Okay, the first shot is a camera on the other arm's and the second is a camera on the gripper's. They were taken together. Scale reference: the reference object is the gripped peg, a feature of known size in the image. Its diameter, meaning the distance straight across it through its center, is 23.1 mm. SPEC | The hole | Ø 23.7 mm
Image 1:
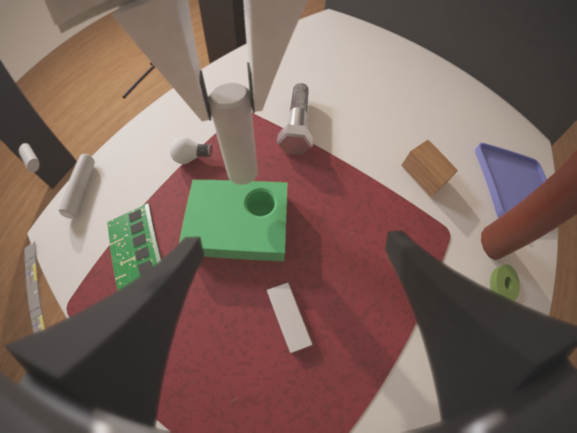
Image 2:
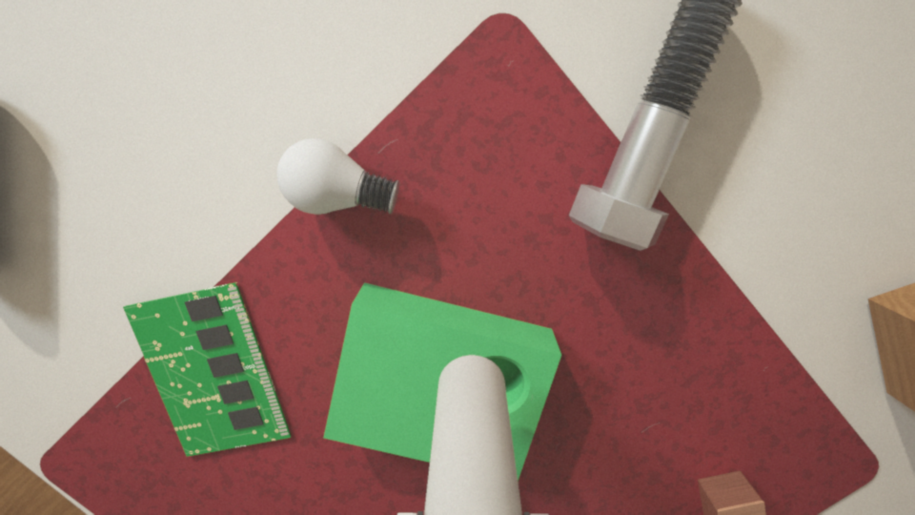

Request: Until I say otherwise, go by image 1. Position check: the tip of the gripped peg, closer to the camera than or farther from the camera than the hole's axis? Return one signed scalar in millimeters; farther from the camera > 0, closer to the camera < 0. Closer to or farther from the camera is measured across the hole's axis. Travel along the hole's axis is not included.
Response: 15.0
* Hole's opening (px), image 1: (260, 202)
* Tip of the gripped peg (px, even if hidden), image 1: (243, 173)
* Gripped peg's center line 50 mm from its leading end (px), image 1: (234, 127)
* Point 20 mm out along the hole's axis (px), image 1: (259, 189)
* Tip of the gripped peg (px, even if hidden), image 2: (471, 382)
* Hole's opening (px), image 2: (495, 386)
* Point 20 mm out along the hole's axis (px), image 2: (498, 415)
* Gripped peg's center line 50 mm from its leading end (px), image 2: (472, 482)
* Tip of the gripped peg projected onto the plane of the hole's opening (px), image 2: (471, 352)
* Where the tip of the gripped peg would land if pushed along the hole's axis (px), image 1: (246, 189)
